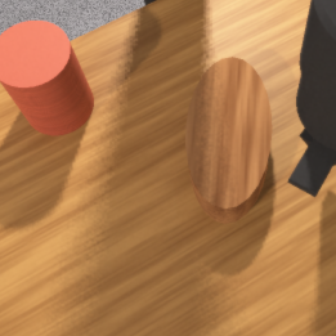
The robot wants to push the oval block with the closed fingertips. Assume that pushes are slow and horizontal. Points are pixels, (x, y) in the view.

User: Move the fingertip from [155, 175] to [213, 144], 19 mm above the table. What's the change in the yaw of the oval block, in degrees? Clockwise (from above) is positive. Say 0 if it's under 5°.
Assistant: 0
